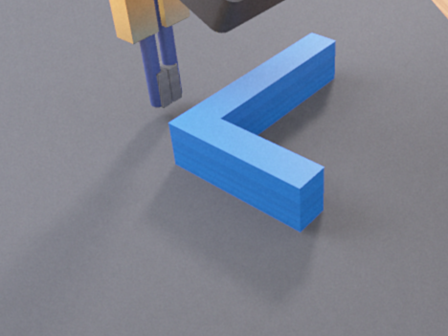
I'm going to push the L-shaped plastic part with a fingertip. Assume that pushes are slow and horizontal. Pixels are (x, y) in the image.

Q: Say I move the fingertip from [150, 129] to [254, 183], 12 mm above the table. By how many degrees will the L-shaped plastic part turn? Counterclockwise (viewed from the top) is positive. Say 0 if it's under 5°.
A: 37
